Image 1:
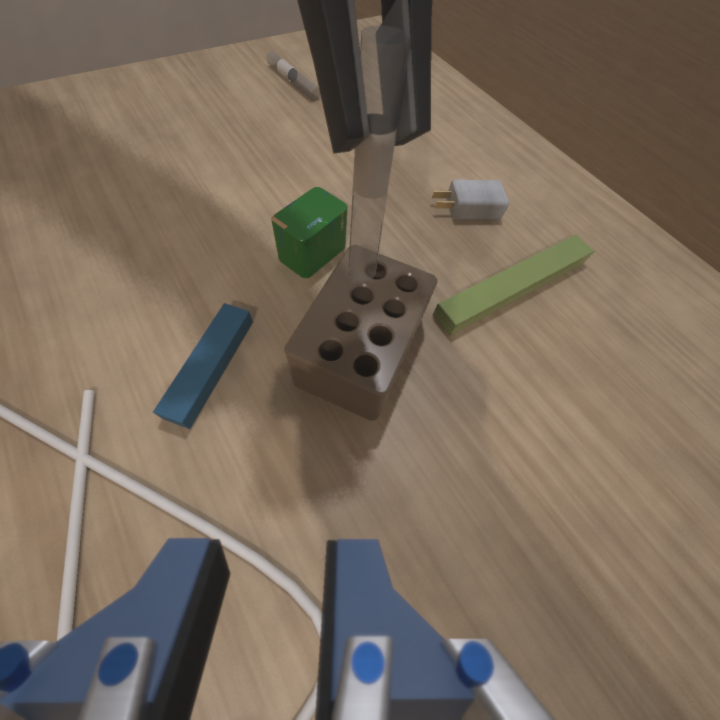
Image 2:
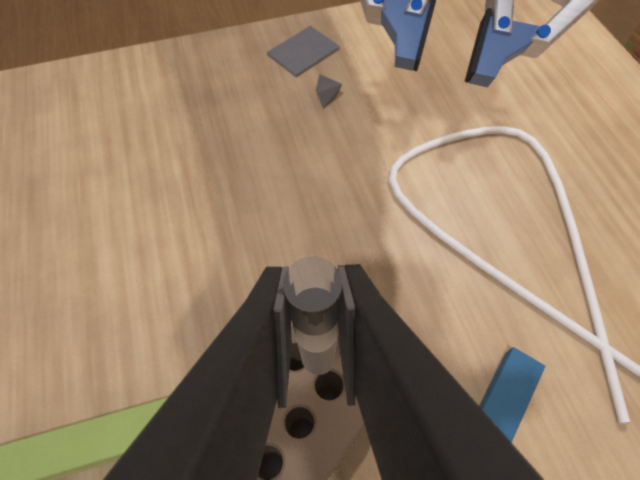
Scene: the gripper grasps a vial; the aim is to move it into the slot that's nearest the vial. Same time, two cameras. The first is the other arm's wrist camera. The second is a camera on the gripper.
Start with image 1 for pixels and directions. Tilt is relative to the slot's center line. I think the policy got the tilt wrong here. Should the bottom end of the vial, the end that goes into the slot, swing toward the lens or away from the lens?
away
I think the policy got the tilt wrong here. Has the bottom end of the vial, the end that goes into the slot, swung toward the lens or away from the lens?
toward
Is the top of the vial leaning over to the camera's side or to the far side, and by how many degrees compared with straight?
To the far side, 4.1 degrees.
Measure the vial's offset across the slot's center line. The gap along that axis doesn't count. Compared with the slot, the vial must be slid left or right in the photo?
Left
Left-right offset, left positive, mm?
-5.0 mm
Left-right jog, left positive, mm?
5.0 mm
